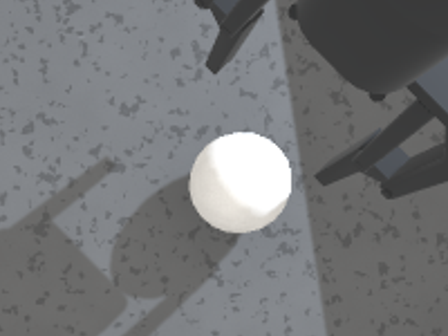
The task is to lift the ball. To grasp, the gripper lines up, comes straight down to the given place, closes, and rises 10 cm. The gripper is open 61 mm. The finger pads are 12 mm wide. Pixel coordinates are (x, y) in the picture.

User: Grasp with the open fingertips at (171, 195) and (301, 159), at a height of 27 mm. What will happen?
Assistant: It's held firmly, and lifts cleanly.
